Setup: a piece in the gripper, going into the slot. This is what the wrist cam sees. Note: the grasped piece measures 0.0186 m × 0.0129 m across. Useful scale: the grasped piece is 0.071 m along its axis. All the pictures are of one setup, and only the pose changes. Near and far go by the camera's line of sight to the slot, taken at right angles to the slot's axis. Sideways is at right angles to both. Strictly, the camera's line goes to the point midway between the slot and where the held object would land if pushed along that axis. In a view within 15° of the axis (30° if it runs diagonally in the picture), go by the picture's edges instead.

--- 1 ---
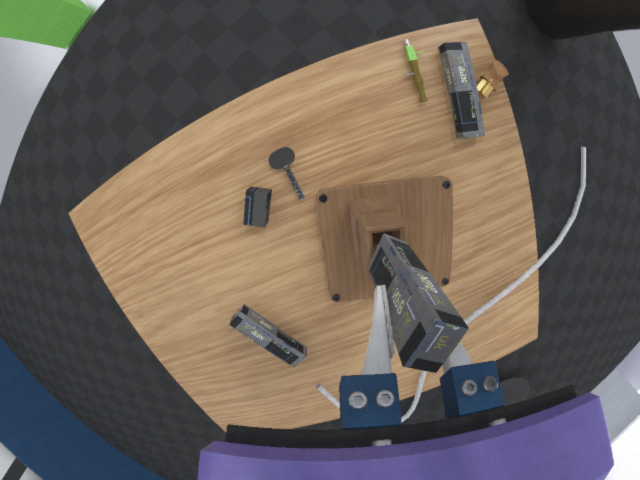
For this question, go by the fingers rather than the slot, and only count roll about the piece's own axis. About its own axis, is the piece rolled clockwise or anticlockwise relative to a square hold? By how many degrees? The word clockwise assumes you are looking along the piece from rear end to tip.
21° clockwise

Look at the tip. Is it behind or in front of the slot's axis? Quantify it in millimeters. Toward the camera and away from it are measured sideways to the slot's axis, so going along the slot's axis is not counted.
2.7 mm in front

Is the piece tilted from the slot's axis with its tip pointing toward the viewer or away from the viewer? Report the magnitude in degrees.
1° toward

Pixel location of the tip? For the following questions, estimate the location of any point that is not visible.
(386, 253)

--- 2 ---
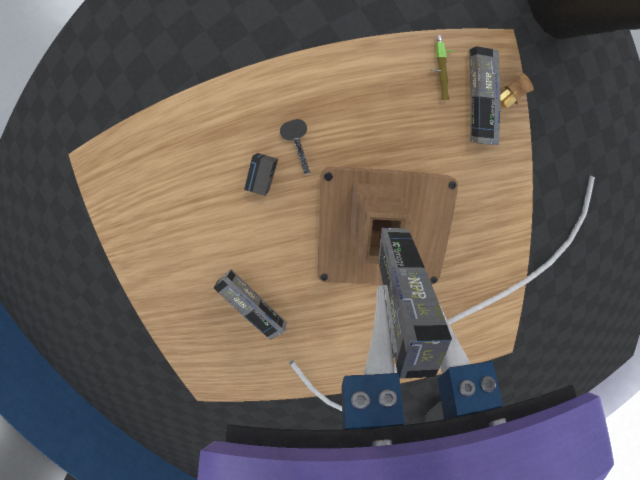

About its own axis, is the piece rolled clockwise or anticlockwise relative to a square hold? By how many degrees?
0°

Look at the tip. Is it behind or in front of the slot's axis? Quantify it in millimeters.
0.8 mm in front

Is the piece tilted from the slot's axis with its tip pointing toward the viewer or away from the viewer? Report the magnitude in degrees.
3° toward

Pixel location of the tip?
(392, 244)

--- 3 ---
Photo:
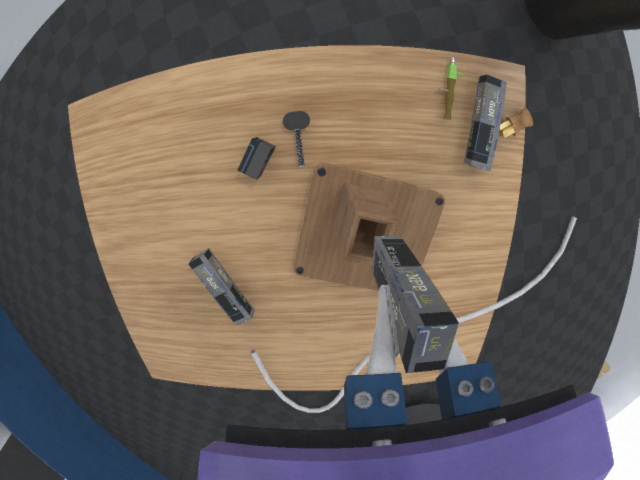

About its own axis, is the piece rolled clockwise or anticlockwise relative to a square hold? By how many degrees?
0°

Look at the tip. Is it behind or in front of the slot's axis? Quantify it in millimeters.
3.5 mm behind

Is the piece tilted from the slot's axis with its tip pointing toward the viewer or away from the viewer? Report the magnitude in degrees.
2° away

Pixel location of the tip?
(386, 253)
